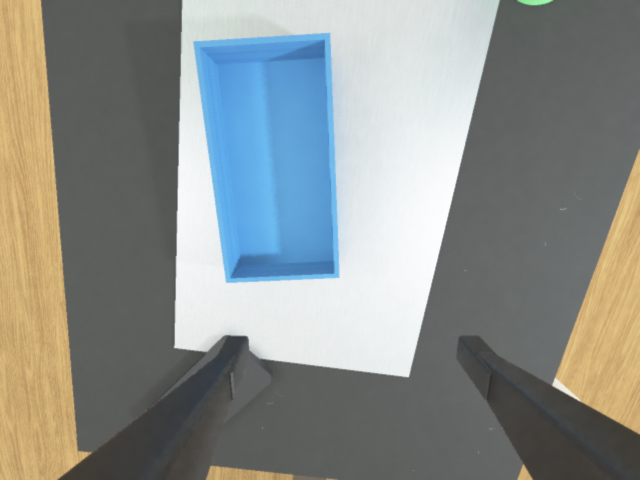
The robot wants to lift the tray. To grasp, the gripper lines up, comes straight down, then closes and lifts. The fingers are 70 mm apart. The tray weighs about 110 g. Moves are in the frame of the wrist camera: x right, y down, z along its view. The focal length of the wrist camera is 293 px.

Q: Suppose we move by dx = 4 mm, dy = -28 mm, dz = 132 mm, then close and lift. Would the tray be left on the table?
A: Yes.

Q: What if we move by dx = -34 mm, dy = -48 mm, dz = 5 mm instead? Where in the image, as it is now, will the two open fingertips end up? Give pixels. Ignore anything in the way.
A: (156, 206) and (352, 205)

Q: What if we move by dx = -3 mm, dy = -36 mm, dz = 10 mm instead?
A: (247, 242) and (435, 241)

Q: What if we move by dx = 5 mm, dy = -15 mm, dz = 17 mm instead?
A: (273, 294) and (449, 294)

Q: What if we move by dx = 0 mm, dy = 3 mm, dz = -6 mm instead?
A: (245, 364) and (465, 365)

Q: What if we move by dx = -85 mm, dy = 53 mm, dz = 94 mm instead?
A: (155, 374) and (260, 375)

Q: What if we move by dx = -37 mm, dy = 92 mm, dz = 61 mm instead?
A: (208, 473) and (336, 474)

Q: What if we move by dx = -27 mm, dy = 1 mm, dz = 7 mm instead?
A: (180, 342) and (373, 342)
